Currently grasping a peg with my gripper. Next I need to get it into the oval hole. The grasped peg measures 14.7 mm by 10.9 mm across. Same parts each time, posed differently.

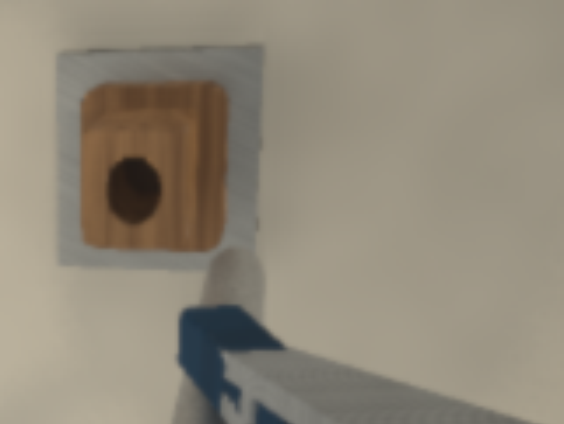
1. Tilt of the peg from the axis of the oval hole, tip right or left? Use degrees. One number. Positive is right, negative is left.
0
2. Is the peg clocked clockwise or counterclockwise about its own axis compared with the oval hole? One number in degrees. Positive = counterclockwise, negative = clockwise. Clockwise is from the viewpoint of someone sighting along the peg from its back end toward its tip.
-1
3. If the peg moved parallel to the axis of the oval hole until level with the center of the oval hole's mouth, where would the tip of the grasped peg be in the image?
(240,246)

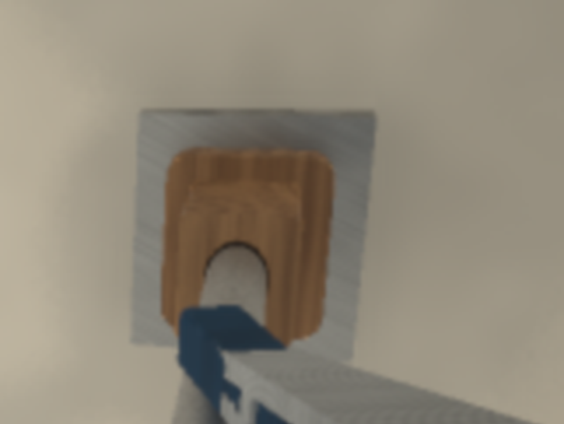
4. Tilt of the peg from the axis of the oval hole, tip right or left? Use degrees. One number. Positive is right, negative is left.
0
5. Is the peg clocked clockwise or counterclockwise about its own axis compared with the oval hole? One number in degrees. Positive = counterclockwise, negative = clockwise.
0
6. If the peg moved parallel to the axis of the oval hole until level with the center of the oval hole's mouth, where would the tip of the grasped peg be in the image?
(236,280)

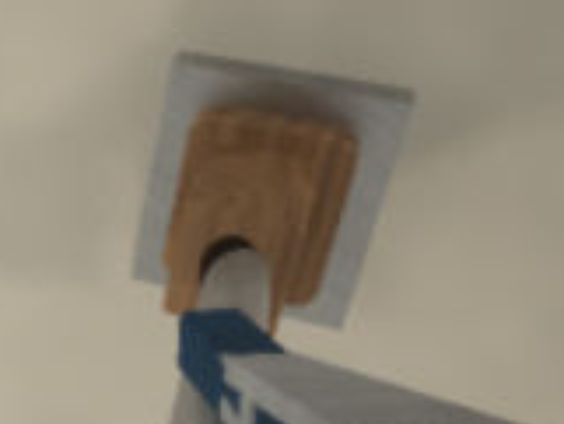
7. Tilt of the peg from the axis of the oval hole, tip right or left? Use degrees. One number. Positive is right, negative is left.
-3
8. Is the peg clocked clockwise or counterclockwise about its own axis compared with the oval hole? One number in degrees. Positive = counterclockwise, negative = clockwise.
-22
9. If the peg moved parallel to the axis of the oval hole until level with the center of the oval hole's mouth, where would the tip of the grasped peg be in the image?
(239,273)
